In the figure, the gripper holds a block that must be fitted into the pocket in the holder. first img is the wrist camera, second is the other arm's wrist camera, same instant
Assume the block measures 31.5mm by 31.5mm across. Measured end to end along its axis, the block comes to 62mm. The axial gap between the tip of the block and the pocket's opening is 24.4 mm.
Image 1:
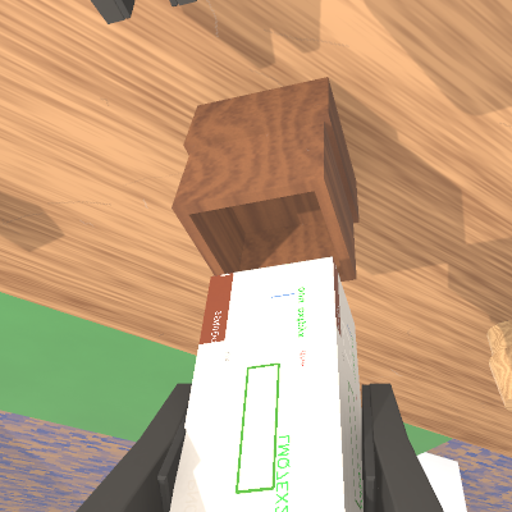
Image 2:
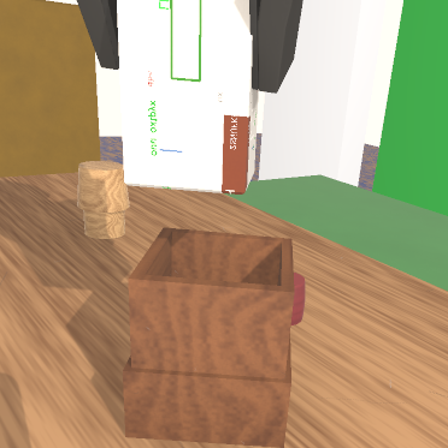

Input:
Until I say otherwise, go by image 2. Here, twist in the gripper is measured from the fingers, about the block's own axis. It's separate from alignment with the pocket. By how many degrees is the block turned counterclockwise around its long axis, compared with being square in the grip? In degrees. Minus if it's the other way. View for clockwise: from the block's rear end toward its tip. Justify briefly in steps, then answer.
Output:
Across its tip, its midline runs from x=144, y=175 to x=247, y=184
Square in the fingers, that would run from x=147, y=174 to x=245, y=185
So it's rolled about 10° counterclockwise
Answer: 10

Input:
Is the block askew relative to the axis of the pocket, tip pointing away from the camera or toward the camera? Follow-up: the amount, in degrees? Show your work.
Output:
If it were straight, the block would be seen about 77° from end-on
It's seen about 79° from end-on
Its rear end leans 79 - 77 = 2° away from the camera, so its tip points toward the camera
Answer: toward, 2°

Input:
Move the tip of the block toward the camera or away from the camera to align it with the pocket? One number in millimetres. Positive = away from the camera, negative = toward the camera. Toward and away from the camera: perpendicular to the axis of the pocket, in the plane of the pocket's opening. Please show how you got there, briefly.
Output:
Image 2: tip at x=195, y=179, pocket at x=221, y=256
Image 1: tip at x=287, y=299, pocket at x=271, y=246
Let g be the gap along the axis, d the offset away from image 2's camera, and s the offset to the right in image 2
s ≈ -8.4 mm
In image 2 it looks 21.7 mm out along the axis: 0.93 g + 0.36 d + 0.01 s = 21.7
In image 1 it looks 6.0 mm across the axis (right is positive): 0.49 d - 0.87 s = 6.0
Solving: g = 24.5 mm, d = -2.7 mm
Answer: 2.7

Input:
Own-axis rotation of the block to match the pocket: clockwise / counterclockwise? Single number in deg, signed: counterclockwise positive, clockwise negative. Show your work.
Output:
Across its tip, its midline runs from x=144, y=175 to x=247, y=184
Matched to the pocket, that would run from x=143, y=175 to x=247, y=183
So it's rolled about 2° clockwise
Answer: 2
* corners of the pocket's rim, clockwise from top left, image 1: x=188, y=214, x=314, y=190, x=343, y=274, x=235, y=291
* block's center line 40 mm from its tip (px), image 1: x=282, y=455
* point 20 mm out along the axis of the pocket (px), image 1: x=265, y=298
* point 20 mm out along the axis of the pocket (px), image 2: x=223, y=194
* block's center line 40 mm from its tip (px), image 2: x=197, y=26
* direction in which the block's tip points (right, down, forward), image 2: [-0.08, 0.92, 0.38]
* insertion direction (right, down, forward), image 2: [-0.10, 0.91, 0.41]
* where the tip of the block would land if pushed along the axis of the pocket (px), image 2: x=194, y=257
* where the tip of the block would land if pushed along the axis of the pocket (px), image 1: x=292, y=234

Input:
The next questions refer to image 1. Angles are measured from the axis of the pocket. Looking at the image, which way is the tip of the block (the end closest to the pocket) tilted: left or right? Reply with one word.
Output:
left

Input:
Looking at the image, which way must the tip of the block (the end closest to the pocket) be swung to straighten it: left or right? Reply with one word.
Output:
right
